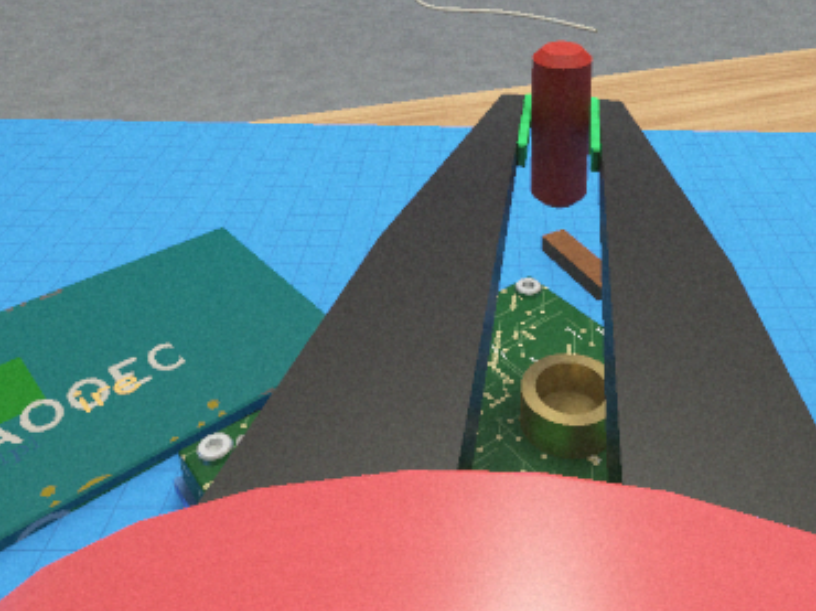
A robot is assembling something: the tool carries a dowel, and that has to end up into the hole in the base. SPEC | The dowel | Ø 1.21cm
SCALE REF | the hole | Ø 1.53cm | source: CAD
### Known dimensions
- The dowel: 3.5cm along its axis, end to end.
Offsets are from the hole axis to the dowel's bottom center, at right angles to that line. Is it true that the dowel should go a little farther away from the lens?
No
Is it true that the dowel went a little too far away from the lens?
Yes
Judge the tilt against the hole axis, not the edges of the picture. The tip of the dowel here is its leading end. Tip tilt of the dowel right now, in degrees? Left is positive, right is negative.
-2°
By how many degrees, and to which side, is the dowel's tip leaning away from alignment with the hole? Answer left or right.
2 degrees, right
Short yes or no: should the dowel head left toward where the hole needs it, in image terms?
No
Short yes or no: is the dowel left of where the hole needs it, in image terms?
Yes
